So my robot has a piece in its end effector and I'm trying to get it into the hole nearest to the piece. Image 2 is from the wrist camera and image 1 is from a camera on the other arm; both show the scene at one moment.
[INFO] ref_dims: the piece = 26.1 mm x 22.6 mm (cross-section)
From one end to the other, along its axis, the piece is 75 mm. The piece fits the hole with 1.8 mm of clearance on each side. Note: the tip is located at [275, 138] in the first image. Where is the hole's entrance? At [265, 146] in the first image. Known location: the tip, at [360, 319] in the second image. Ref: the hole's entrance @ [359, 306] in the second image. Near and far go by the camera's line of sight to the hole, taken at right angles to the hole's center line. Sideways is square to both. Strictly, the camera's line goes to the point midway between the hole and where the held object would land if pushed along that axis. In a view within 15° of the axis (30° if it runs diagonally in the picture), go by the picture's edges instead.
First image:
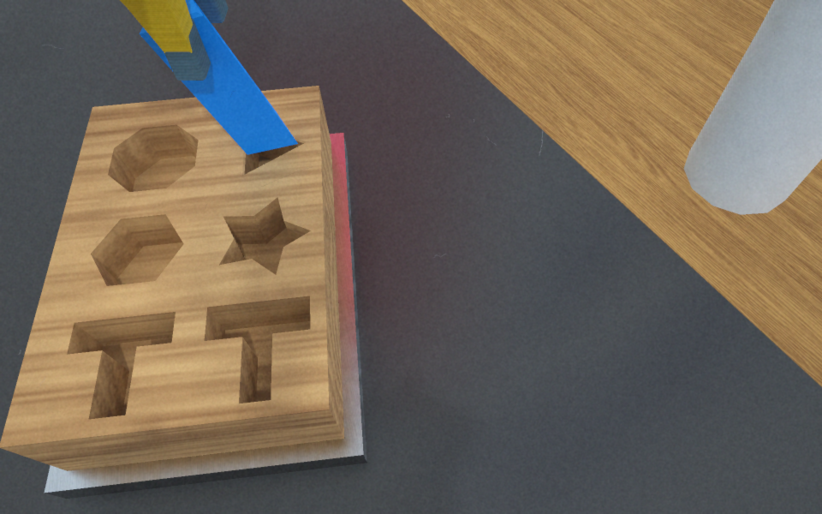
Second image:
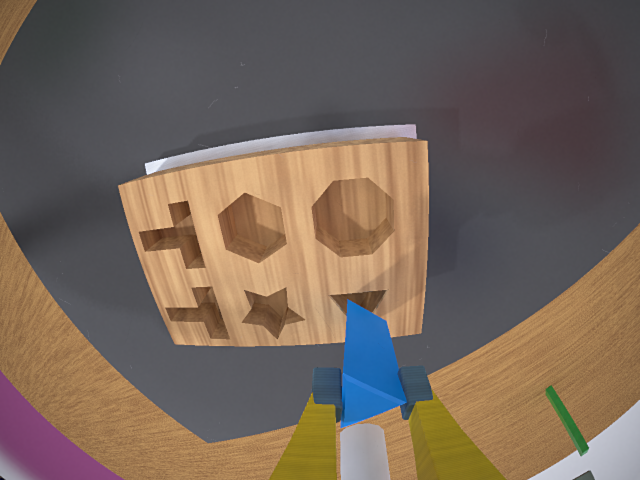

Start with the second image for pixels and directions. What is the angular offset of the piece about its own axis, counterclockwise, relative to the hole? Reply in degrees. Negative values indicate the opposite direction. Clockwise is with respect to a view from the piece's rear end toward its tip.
-35
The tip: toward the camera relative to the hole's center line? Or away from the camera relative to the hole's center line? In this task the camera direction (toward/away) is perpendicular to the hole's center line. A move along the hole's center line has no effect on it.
away
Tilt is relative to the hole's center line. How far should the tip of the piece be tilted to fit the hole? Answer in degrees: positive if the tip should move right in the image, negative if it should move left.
-2°
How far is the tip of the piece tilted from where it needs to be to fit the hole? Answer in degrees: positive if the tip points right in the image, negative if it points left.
+2°
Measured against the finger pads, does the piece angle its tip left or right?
right
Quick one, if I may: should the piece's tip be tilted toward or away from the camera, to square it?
Toward
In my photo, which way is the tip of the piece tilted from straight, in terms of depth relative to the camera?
Away from the camera
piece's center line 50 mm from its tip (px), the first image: [213, 60]
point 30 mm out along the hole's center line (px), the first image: [247, 98]
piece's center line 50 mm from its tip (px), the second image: [362, 366]
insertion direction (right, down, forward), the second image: [0.03, -0.37, 0.93]
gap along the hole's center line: 5 mm
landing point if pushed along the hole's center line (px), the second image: [359, 314]
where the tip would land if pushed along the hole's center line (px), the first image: [277, 145]
